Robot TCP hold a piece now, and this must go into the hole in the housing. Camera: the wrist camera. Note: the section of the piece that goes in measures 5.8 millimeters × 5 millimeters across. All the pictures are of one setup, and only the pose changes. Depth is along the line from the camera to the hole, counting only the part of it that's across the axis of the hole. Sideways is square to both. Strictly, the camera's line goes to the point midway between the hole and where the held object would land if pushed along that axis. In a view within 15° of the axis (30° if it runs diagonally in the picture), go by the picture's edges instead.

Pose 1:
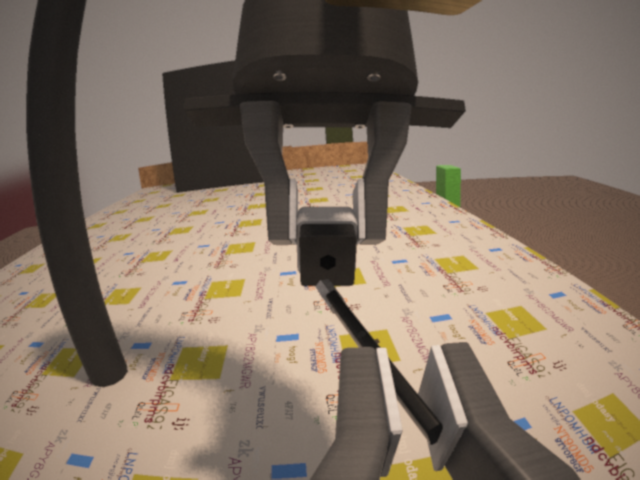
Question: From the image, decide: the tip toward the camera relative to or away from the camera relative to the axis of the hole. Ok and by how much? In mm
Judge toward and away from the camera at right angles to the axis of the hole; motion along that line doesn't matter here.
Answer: Away, 3.0 mm
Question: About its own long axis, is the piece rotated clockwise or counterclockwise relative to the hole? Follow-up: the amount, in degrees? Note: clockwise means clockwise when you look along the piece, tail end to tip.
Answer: Counterclockwise, 22.1°
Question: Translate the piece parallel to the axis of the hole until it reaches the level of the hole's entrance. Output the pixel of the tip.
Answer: (322, 270)

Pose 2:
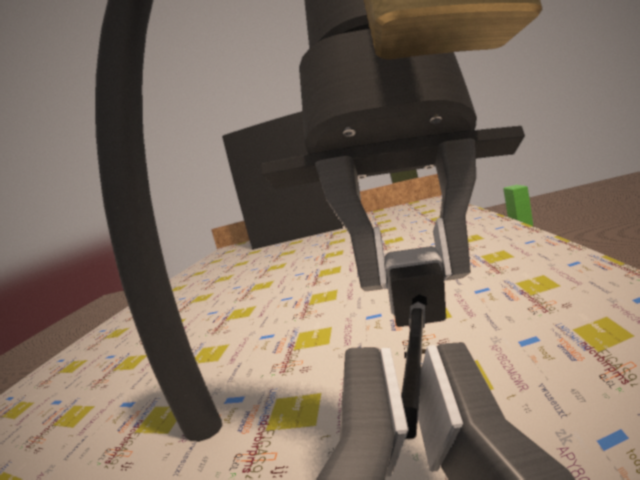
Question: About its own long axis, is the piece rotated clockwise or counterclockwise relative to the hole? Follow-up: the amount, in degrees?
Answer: Clockwise, 3.7°
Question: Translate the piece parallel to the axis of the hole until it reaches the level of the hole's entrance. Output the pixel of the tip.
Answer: (416, 302)

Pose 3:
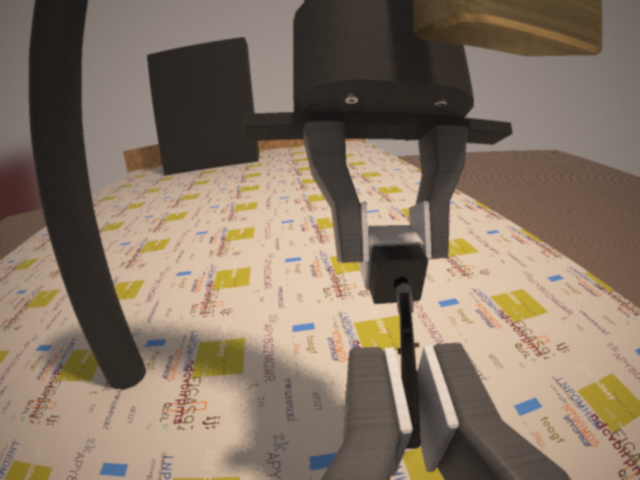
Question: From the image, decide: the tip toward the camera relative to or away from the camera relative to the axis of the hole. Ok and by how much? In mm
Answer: Toward, 4.9 mm
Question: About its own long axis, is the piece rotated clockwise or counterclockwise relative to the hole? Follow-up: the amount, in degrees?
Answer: Counterclockwise, 12.1°
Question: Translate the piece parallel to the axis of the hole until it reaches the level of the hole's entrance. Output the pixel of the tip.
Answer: (396, 273)

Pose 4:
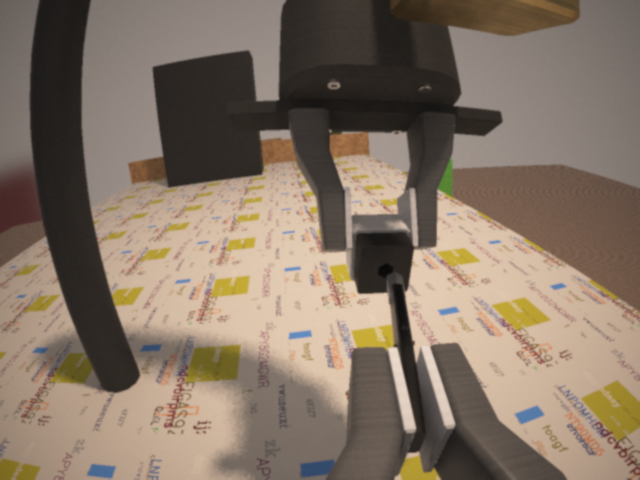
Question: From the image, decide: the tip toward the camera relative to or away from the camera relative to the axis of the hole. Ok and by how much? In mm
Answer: Toward, 1.4 mm
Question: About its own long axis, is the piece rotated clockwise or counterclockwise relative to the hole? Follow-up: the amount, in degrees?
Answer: 0.0°
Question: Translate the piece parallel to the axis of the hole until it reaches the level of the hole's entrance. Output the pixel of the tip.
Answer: (388, 265)

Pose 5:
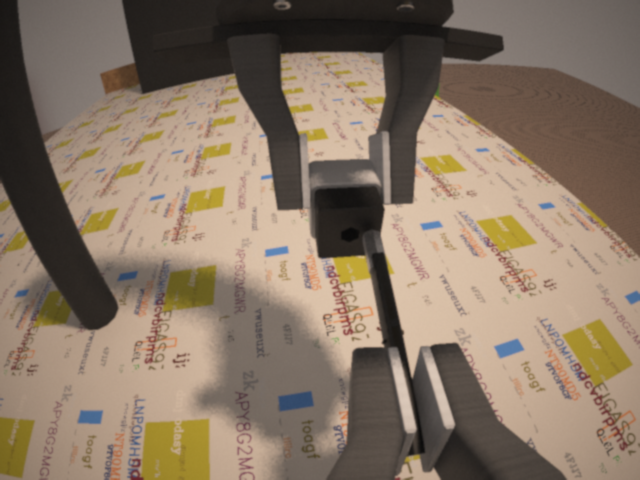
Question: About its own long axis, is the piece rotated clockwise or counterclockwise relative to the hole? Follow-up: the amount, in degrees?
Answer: Counterclockwise, 0.2°
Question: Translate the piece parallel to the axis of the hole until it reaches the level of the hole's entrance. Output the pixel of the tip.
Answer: (369, 230)

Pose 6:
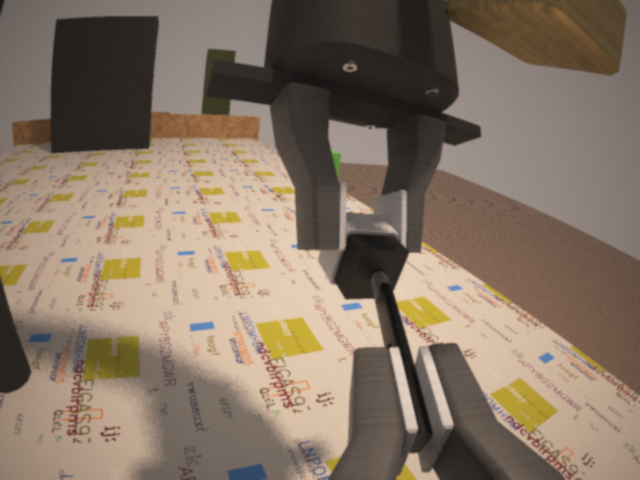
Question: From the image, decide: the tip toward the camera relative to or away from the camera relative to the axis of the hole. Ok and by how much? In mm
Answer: 0.0 mm
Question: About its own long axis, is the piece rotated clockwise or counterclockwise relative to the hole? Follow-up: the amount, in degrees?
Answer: Counterclockwise, 2.4°
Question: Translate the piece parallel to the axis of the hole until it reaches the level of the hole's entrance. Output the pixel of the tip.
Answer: (377, 276)

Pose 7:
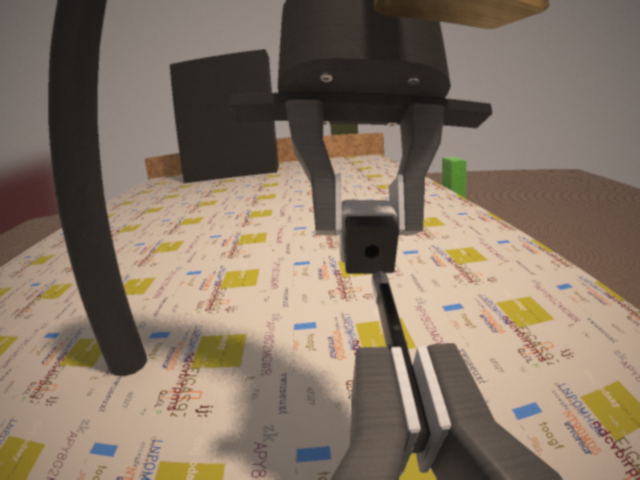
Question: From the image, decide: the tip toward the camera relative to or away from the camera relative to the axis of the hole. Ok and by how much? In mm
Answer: 0.0 mm
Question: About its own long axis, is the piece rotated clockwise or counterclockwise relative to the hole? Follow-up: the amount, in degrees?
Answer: 0.0°
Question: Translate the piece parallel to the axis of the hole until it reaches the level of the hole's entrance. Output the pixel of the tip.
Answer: (372, 251)

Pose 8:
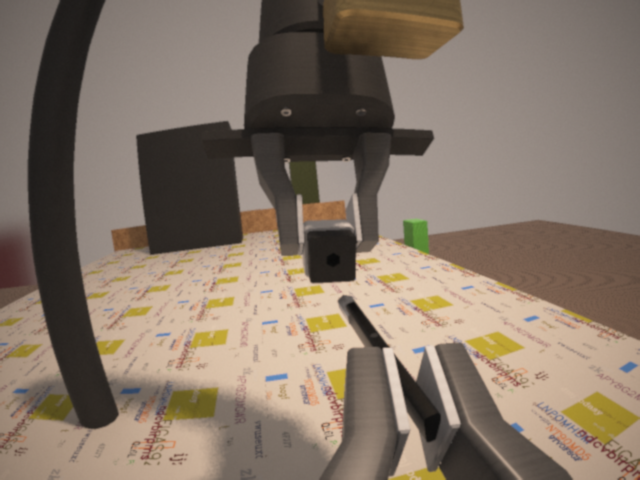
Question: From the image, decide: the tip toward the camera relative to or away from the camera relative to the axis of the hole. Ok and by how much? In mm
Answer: Away, 4.6 mm
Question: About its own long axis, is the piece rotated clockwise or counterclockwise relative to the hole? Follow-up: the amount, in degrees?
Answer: Counterclockwise, 14.0°
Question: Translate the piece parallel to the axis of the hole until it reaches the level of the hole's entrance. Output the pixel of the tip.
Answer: (332, 271)
